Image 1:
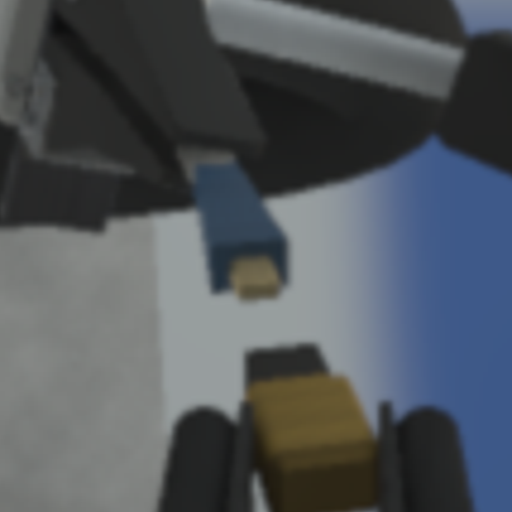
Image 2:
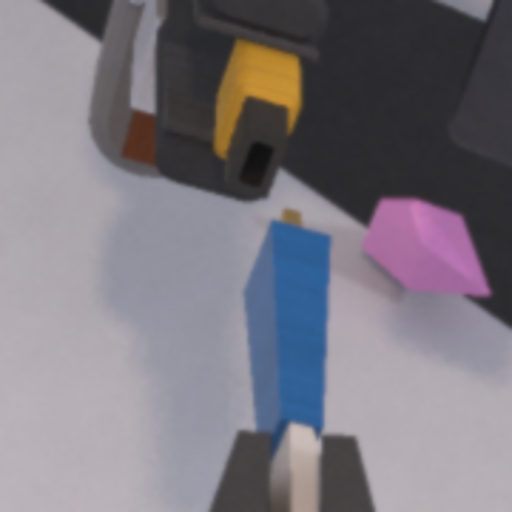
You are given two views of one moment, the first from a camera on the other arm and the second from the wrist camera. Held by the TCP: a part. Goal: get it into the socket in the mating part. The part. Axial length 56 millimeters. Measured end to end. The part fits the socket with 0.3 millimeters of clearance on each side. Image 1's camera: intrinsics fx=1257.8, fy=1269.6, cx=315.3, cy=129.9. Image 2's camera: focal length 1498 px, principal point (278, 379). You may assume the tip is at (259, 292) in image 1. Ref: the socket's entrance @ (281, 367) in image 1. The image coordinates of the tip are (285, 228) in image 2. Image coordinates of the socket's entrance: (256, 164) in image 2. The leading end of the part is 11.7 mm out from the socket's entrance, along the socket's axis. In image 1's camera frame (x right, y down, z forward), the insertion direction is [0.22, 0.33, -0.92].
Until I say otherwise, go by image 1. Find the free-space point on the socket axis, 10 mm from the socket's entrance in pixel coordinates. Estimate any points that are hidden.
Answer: (265, 326)
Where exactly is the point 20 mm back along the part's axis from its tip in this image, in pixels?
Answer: (234, 226)
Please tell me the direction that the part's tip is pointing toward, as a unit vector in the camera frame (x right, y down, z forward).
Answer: [0.22, 0.33, -0.92]
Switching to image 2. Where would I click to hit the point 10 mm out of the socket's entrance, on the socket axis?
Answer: (255, 208)
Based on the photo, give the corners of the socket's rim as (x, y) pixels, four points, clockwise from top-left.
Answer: (252, 140), (275, 146), (260, 188), (237, 182)
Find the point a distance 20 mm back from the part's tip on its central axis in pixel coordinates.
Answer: (288, 332)
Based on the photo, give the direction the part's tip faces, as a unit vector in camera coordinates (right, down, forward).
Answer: [-0.01, -0.62, 0.78]
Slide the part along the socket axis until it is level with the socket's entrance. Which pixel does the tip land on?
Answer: (285, 175)
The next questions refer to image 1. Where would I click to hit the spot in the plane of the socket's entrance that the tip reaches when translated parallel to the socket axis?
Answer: (277, 338)
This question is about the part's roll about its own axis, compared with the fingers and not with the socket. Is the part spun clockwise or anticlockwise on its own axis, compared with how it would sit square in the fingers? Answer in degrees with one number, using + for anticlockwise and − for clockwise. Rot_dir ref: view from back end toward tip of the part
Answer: -17
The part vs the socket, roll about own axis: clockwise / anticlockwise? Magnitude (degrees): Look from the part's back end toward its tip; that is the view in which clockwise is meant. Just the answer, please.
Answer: 0°
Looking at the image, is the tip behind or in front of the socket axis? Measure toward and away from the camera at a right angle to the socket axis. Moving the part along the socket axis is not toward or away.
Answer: In front
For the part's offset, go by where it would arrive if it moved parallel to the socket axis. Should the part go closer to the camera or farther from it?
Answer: Farther
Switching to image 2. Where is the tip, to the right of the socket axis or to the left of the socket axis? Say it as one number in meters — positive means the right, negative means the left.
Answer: 0.0035
